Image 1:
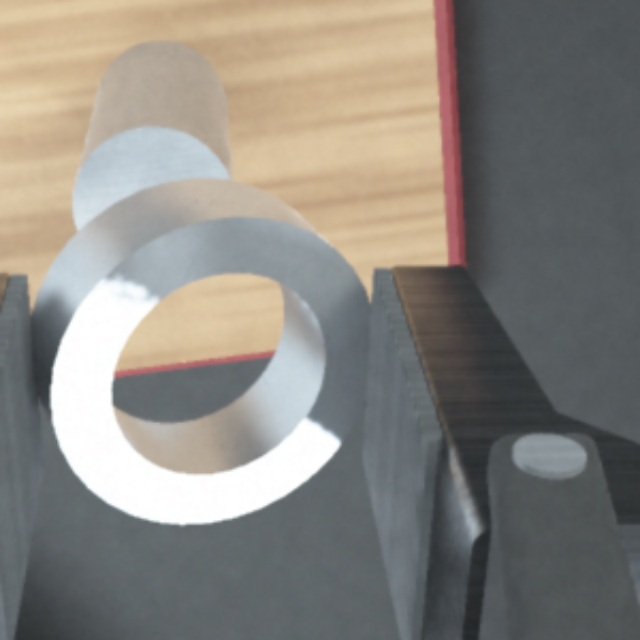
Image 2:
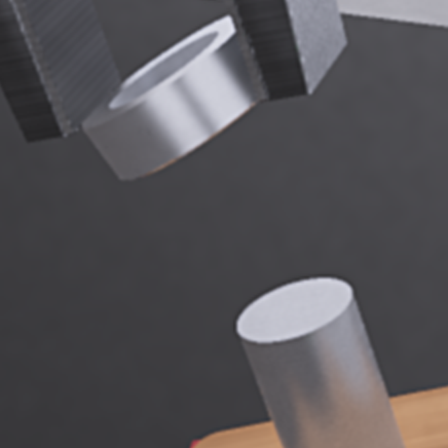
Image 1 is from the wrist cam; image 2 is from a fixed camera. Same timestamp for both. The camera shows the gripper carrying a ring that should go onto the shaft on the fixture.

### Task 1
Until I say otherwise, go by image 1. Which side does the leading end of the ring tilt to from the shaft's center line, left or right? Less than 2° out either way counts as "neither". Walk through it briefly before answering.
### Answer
Leading end at (185, 330)
10 mm back along its center line: (220, 379)
If it were straight, that would be at (185, 379)
The difference has a component of 35.8 px right
At about 11.39 px/mm, that's 35.8 / 11.39 = 3.1 mm
Its back end leans asin(3.1 / 10) = 18° that way, so its leading end points left
Answer: left

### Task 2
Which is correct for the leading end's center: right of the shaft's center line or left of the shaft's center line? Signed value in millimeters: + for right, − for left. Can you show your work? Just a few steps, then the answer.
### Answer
Leading end at (185, 330), shaft at (153, 206)
Gap along the axis ≈ 34.2 mm
Pushed straight on, it lands at (186, 206)
Its miss has a component of 33.0 px right
Scale that way ≈ 8.52 px/mm
Offset = 33.0 / 8.52 = 3.9 mm
Answer: 3.9
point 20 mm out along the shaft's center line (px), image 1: (148, 272)
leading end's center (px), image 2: (202, 122)
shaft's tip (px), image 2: (294, 309)
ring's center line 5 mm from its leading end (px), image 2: (183, 96)
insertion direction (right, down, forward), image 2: [0.25, 0.86, 0.45]
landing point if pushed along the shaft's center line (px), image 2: (272, 312)
